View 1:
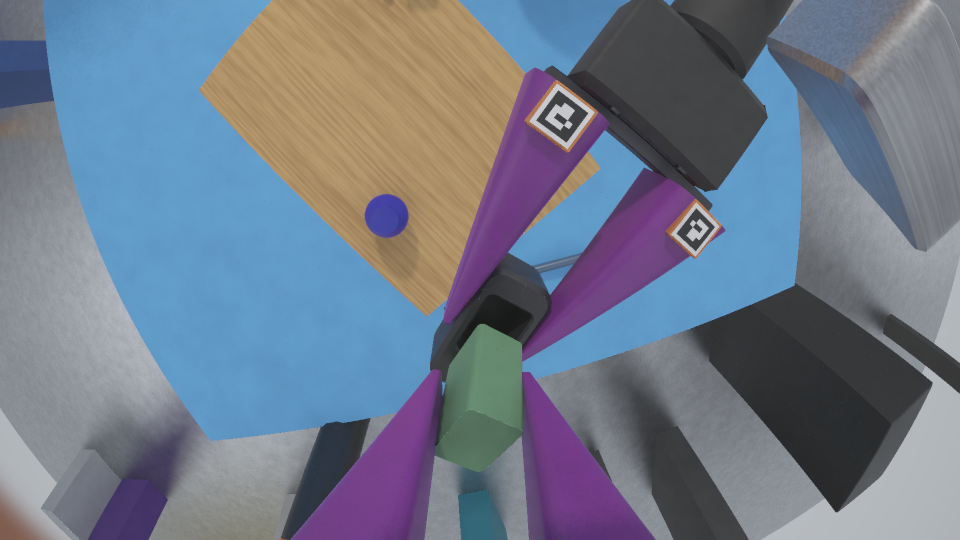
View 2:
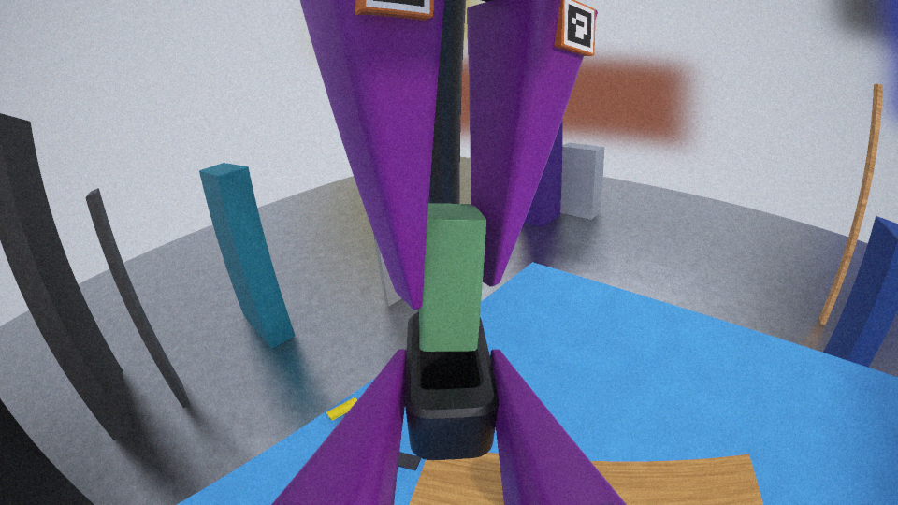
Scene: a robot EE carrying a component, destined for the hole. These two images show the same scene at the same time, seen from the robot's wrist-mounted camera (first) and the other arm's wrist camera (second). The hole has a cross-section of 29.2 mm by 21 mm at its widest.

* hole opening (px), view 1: (493, 333)
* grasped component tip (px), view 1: (484, 356)
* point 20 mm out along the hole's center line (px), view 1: (497, 359)
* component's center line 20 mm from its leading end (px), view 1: (481, 389)
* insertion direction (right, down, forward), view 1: [-0.03, -0.35, 0.94]
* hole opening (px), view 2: (448, 358)
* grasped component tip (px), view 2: (446, 331)
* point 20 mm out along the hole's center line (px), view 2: (448, 314)
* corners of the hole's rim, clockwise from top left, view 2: (419, 335), (472, 333), (481, 385), (419, 387)
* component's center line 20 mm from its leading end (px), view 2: (448, 282)
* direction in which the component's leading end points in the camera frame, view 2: [-0.03, 0.95, 0.30]
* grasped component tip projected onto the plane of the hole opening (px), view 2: (446, 343)
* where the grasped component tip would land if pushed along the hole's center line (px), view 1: (483, 348)

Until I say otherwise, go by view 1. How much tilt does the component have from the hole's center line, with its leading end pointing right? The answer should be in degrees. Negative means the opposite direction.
+7

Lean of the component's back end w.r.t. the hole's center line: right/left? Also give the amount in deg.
7 degrees left

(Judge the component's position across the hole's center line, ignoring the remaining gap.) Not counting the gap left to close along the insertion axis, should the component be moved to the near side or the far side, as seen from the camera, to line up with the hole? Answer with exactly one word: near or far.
near

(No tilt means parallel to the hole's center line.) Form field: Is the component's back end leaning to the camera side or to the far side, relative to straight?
The back end leans 5° to the far side.

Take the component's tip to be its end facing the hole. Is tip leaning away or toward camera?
toward

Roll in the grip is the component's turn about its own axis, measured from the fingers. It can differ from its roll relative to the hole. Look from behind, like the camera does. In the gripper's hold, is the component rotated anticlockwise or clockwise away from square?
It's rotated clockwise by 29 degrees.

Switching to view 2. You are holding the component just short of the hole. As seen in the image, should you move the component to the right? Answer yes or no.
Yes

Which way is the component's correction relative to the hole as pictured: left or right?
Right
